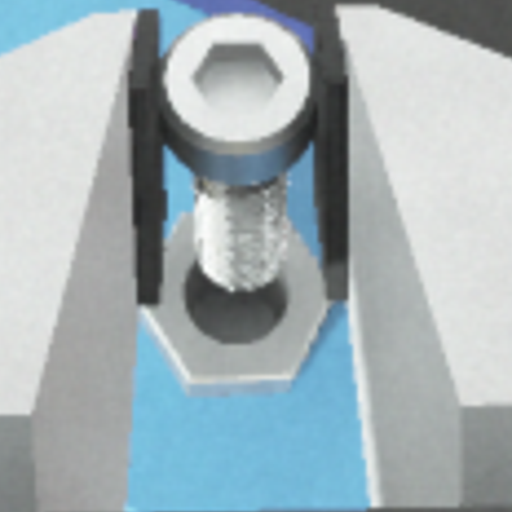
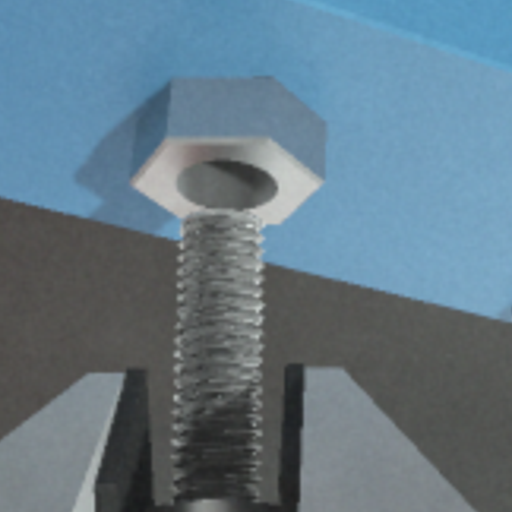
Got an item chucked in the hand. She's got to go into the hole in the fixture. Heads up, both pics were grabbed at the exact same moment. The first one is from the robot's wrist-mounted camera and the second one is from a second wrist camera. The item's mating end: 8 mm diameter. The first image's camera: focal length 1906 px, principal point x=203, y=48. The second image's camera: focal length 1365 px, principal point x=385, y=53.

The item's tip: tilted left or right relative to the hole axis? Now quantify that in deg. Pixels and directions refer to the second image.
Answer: Left, 3°

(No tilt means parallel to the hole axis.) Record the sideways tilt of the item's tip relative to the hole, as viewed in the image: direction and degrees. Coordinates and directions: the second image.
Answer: Left, 3°

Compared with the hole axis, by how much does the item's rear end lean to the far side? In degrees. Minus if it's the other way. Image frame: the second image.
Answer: 9

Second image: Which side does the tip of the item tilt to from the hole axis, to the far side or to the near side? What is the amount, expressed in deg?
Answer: Near side, 9°

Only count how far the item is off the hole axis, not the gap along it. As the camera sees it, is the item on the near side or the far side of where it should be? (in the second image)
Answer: the far side

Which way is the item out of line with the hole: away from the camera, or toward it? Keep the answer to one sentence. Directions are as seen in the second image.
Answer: It is out of line away from the camera.
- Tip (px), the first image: x=241, y=251
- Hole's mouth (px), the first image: x=236, y=292
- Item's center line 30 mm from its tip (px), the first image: x=237, y=89
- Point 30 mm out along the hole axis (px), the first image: x=246, y=199
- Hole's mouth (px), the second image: x=226, y=186
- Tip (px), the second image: x=222, y=221
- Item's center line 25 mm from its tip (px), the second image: x=215, y=497
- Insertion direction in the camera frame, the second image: [0.00, -0.82, 0.58]
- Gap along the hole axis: 1.9 mm
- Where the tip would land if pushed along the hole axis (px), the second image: x=223, y=203
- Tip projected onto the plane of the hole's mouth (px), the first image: x=241, y=256

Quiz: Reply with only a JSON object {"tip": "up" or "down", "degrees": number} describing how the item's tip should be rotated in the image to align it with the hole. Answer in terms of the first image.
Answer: {"tip": "up", "degrees": 9}
